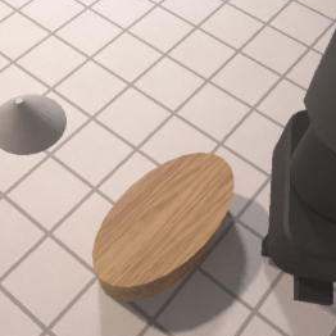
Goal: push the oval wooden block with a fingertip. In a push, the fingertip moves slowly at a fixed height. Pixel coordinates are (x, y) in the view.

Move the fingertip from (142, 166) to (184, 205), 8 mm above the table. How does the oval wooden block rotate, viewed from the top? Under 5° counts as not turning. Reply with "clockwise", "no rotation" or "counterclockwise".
clockwise
